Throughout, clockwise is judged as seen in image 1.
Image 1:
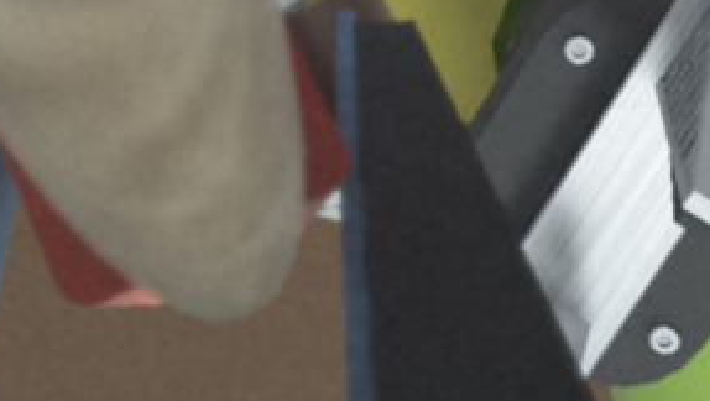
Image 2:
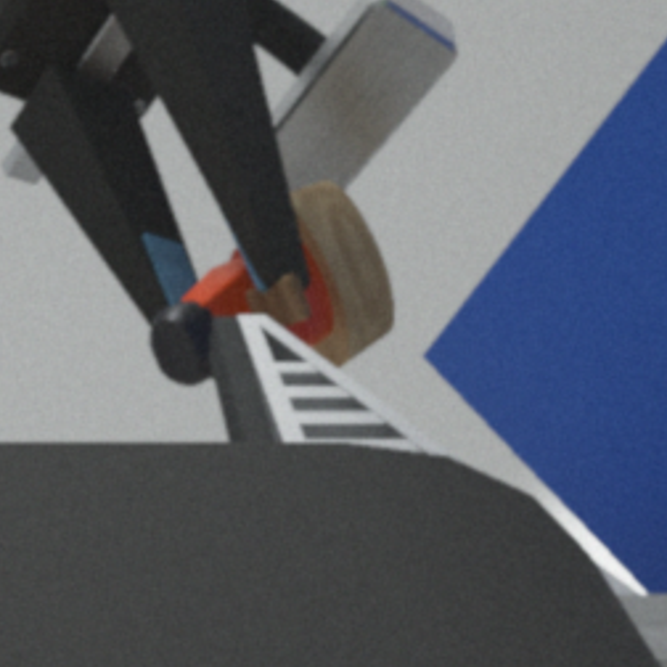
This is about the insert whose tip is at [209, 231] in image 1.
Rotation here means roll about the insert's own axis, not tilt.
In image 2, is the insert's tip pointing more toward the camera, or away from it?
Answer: toward

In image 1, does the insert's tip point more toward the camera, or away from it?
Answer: away

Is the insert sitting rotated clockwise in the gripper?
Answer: no

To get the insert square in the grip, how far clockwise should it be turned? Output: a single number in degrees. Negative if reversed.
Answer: 24.3
